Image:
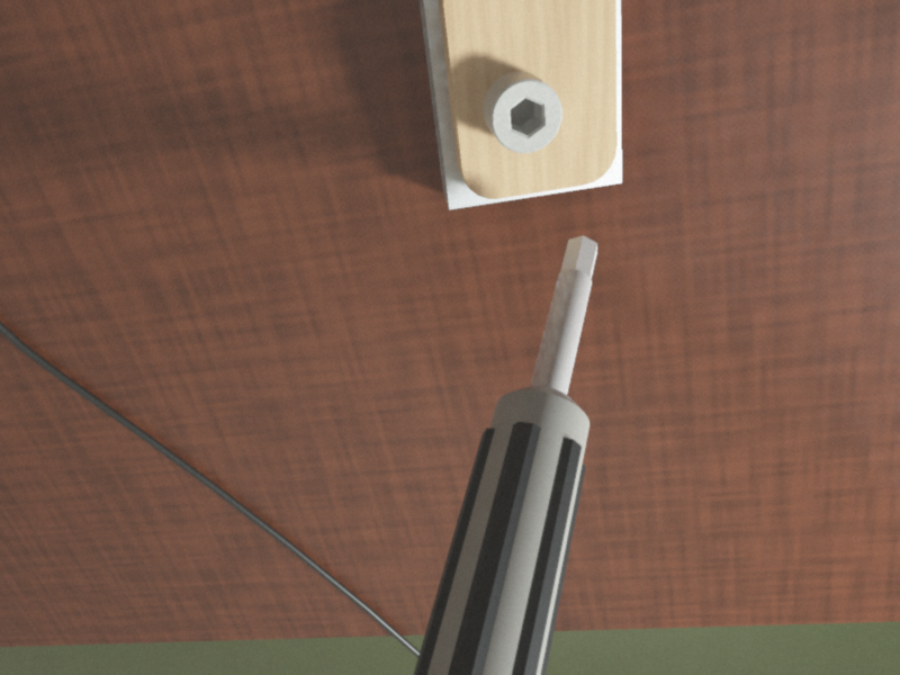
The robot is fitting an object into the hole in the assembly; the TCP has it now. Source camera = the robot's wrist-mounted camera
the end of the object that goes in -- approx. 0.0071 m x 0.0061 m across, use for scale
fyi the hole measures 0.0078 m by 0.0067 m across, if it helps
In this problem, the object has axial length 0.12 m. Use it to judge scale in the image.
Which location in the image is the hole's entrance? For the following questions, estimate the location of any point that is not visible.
(527, 117)
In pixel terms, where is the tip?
(583, 245)
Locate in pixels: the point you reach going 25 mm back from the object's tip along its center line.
(560, 338)
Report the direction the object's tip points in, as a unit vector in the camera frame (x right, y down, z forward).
[0.26, -0.80, 0.55]
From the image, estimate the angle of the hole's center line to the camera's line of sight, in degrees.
18
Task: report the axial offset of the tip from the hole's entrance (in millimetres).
9
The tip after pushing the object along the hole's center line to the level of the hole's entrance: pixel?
(571, 230)
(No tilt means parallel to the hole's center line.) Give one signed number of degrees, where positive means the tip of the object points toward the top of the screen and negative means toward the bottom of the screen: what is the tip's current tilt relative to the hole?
25
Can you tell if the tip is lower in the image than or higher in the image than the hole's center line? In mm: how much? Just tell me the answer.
25 mm lower
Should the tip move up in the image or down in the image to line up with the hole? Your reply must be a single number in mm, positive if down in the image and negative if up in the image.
-25
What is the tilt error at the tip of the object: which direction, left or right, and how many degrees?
Right, 23°
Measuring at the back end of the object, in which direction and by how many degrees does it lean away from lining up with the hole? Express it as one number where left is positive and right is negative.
+23°
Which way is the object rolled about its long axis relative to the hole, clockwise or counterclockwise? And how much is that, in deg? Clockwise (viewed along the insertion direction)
3° clockwise
